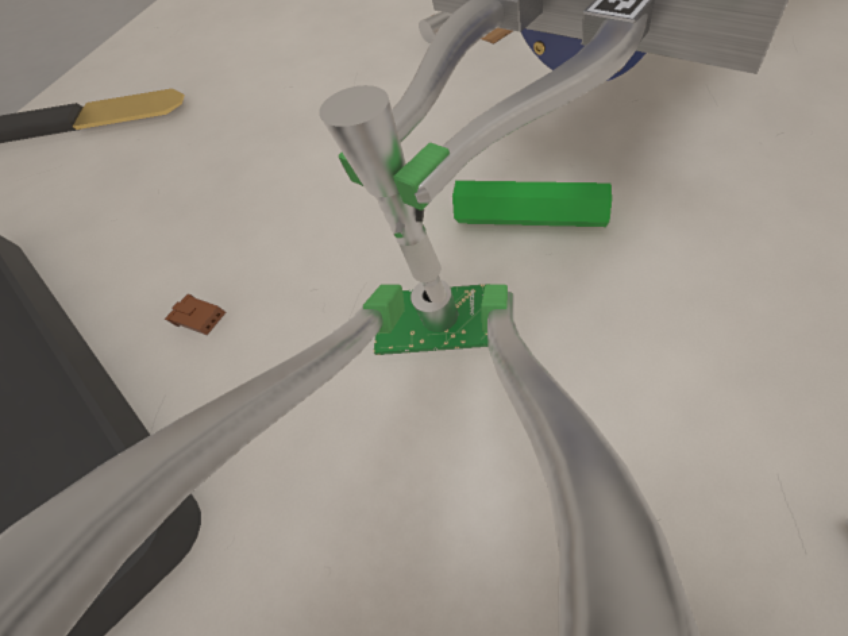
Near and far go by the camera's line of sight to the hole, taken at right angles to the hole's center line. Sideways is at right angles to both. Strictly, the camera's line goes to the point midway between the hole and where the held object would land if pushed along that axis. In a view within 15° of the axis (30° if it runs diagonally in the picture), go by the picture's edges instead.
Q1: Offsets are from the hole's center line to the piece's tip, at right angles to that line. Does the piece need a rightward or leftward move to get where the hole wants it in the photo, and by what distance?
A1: Leftward, 2 mm
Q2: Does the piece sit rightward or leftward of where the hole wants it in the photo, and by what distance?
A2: Rightward, 2 mm
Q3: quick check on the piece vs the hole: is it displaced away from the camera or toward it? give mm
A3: toward the camera, 7 mm
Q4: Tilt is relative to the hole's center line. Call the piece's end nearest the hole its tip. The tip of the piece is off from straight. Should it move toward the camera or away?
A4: away
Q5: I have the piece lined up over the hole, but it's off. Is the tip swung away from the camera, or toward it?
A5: Toward the camera.
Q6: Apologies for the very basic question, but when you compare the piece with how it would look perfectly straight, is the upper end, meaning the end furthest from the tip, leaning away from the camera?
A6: Yes
